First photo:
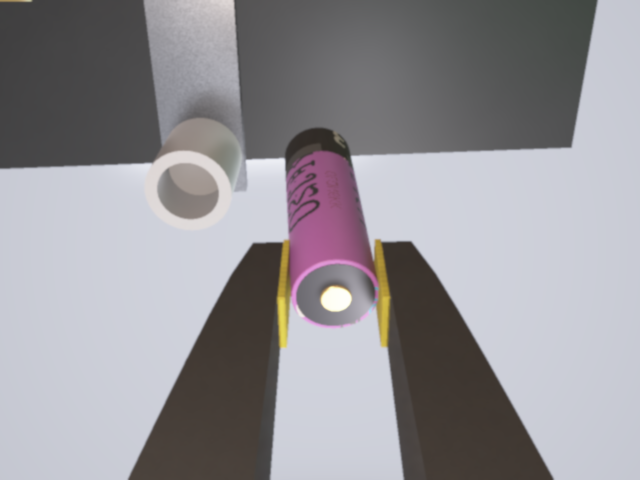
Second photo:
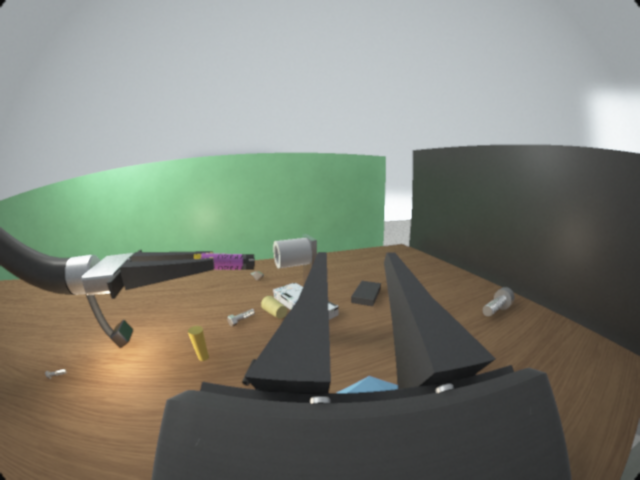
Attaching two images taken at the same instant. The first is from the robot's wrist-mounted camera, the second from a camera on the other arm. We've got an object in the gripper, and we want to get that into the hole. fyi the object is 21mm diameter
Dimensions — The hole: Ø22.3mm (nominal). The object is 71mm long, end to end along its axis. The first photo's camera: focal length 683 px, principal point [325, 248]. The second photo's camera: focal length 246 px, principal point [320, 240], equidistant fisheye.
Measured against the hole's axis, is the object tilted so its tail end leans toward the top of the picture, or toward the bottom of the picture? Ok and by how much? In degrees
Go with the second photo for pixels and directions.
Up, 8 degrees
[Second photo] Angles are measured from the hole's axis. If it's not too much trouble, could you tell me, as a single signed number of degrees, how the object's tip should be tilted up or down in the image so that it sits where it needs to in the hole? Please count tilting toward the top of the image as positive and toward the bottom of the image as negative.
+8°
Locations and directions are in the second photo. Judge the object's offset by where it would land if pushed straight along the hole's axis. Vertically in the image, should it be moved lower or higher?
Higher
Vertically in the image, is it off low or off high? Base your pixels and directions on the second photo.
Low
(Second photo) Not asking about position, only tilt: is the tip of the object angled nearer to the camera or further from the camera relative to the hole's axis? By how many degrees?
Nearer, 1 degree
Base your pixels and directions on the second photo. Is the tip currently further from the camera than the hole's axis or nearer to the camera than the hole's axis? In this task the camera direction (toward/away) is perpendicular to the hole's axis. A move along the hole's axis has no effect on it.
Further
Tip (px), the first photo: [317, 157]
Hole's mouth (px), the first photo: [188, 191]
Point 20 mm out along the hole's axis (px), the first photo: [177, 216]
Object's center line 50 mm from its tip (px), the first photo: [329, 247]
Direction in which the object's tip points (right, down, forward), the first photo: [-0.07, -0.58, 0.81]
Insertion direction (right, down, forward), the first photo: [0.00, -0.48, 0.88]
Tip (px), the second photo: [254, 261]
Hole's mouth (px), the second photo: [276, 254]
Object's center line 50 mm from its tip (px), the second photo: [216, 261]
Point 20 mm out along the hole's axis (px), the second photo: [259, 257]
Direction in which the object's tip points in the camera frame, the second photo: [0.94, 0.02, 0.35]
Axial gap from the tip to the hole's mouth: 21 mm
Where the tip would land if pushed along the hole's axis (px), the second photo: [269, 259]
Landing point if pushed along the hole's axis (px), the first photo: [317, 135]
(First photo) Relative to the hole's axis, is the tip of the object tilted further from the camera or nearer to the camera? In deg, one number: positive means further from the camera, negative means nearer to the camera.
-5
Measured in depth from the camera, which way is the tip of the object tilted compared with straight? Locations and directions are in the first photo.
Toward the camera
